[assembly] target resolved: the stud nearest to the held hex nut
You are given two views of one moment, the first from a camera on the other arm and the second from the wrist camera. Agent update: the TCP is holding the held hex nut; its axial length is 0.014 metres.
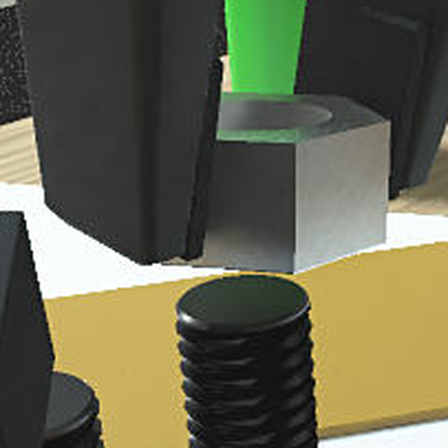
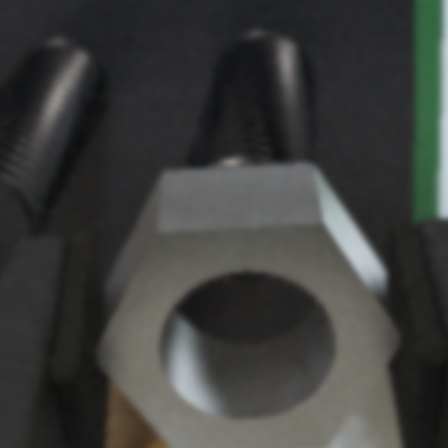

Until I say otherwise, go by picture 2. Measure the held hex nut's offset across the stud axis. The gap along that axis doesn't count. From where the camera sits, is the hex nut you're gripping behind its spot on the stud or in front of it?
Behind
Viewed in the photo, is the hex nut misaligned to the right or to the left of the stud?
Right
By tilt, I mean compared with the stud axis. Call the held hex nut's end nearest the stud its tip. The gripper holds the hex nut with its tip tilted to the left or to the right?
The tip is tilted to the left.
